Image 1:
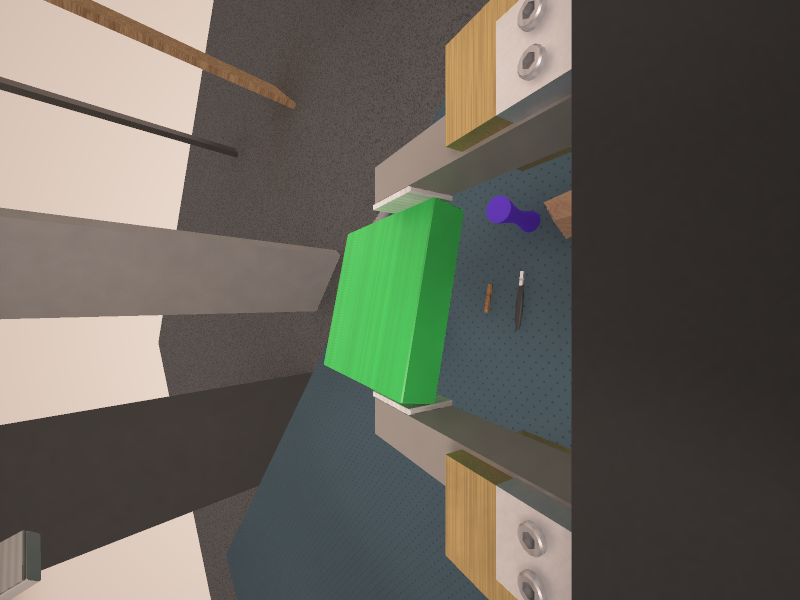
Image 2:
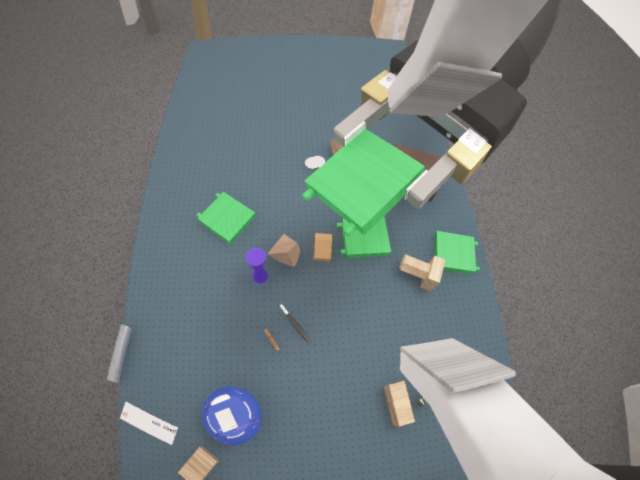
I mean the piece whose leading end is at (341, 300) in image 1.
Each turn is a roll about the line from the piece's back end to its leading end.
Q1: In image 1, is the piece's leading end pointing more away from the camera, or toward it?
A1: away
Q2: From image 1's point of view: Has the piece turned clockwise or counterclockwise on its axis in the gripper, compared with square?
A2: clockwise
